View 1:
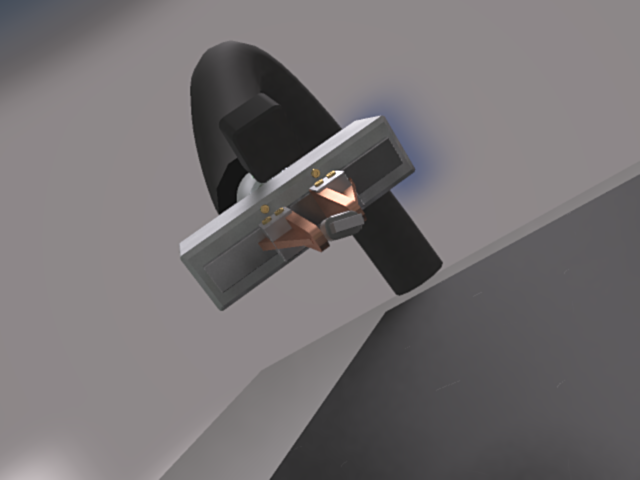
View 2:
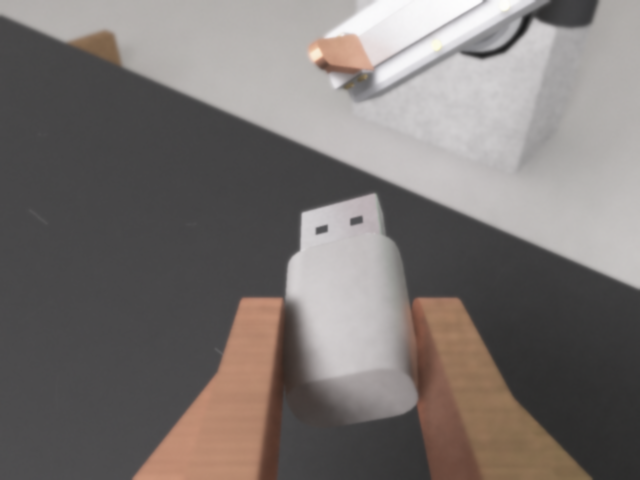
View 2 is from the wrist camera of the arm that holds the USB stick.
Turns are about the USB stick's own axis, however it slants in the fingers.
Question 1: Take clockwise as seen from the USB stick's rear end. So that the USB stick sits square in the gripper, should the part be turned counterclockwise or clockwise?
clockwise
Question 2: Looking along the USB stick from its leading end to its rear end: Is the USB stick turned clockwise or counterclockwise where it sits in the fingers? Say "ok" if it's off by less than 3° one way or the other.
clockwise
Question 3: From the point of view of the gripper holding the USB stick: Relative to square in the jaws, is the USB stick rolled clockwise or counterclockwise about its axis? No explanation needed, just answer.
counterclockwise
